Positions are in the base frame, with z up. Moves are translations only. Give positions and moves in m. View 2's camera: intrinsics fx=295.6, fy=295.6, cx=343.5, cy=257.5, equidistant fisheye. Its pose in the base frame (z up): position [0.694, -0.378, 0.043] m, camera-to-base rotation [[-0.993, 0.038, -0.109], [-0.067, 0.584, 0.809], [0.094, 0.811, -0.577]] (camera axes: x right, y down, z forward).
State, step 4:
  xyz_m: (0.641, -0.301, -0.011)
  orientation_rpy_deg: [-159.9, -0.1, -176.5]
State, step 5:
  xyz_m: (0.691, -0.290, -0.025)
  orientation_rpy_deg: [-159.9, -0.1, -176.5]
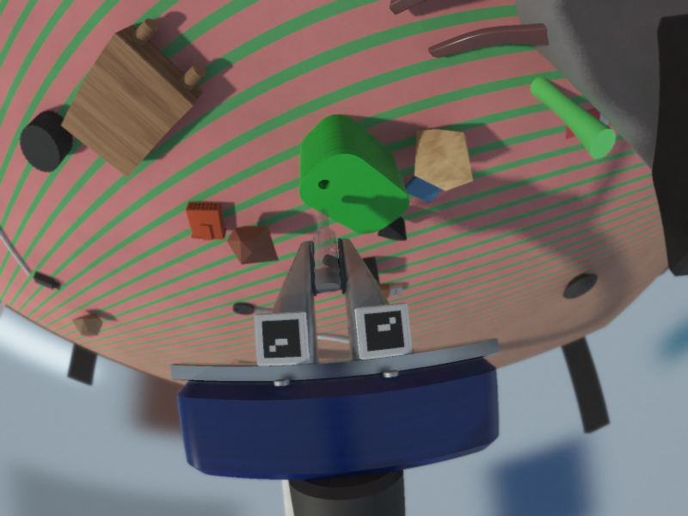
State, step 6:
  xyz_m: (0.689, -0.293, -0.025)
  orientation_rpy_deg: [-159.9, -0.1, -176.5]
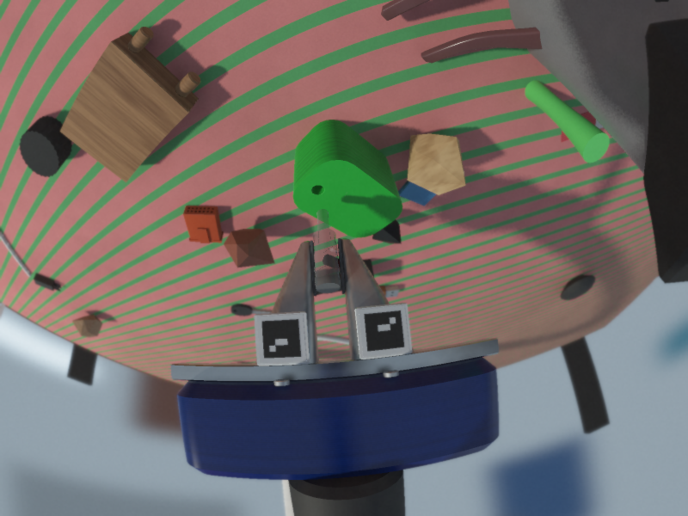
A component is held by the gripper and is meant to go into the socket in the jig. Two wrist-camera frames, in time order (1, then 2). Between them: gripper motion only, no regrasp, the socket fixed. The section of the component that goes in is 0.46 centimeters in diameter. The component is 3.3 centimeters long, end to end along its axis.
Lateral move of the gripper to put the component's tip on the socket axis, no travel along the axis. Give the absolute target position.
(0.691, -0.297, -0.025)
